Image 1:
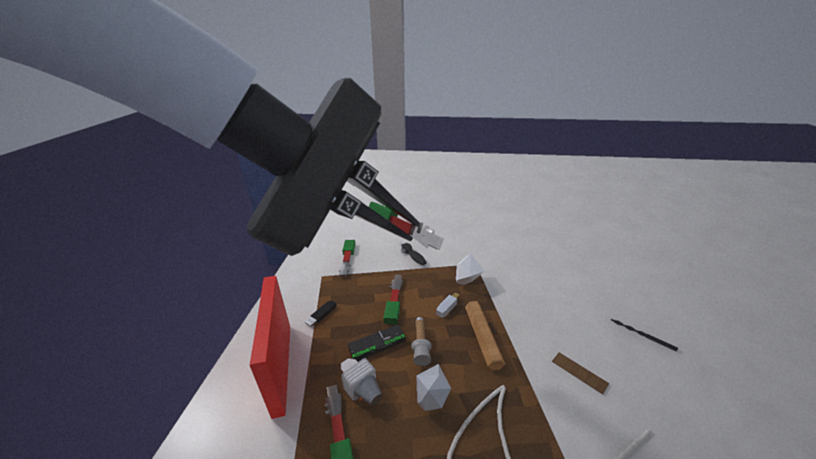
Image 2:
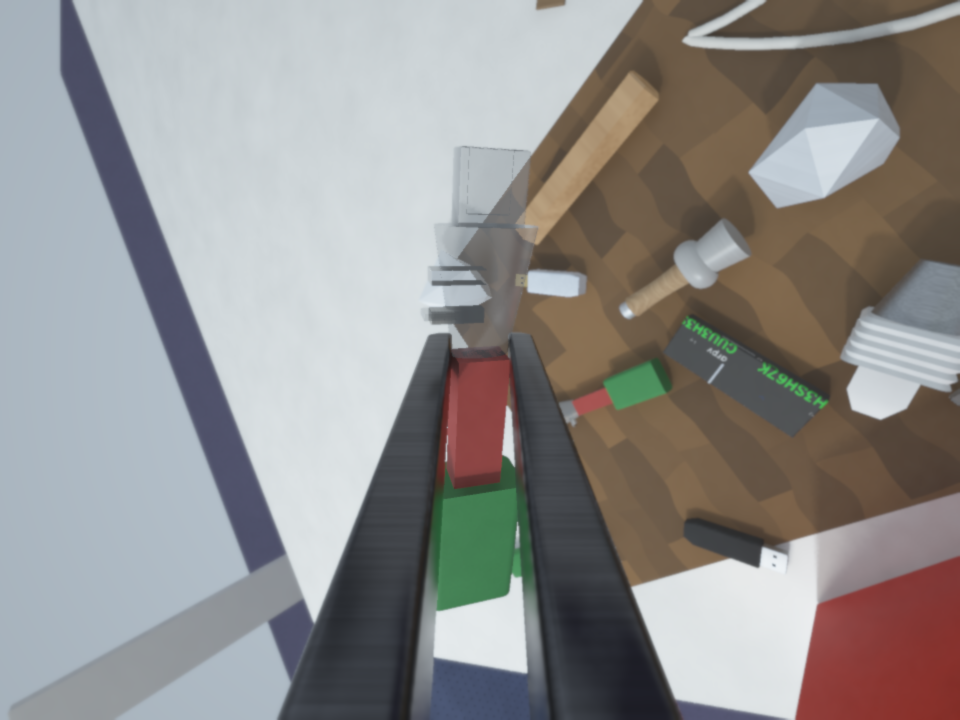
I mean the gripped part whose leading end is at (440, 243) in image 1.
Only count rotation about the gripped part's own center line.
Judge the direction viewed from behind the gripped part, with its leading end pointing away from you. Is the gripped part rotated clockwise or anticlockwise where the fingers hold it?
clockwise
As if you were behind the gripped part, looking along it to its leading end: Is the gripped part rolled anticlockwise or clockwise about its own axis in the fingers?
clockwise
